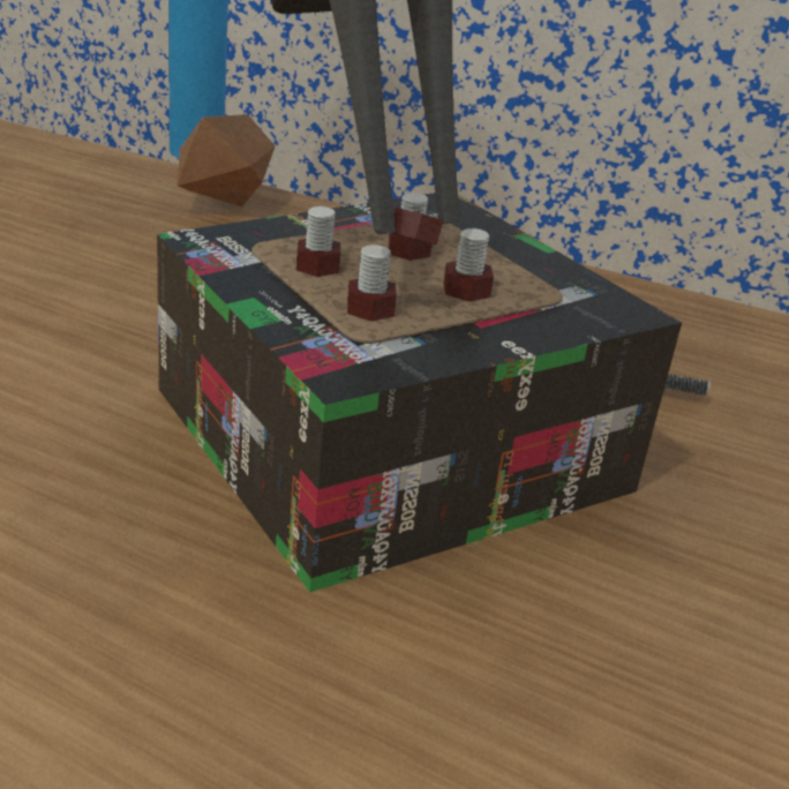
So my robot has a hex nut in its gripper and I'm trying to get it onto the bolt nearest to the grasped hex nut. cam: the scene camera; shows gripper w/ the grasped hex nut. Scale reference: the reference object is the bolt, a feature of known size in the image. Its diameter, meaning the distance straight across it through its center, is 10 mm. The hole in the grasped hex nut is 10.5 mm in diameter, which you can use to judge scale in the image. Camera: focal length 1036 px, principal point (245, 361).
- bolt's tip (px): (376, 250)
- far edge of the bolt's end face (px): (377, 244)
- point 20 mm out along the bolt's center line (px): (381, 193)
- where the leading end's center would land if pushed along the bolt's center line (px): (409, 252)
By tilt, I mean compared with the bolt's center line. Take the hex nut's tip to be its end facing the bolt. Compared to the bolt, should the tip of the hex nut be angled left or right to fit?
Right.
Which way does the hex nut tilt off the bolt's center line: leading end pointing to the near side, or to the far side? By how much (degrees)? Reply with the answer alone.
23° to the near side
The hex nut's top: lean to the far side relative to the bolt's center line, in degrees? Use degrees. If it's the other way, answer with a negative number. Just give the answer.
23
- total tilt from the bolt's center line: 25°
